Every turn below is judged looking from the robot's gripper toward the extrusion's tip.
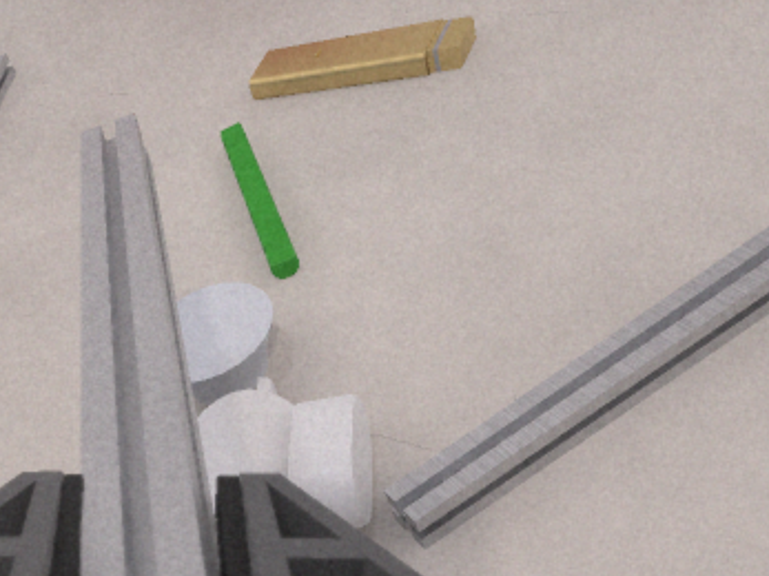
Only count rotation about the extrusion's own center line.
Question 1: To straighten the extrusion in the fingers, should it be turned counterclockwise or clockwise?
clockwise
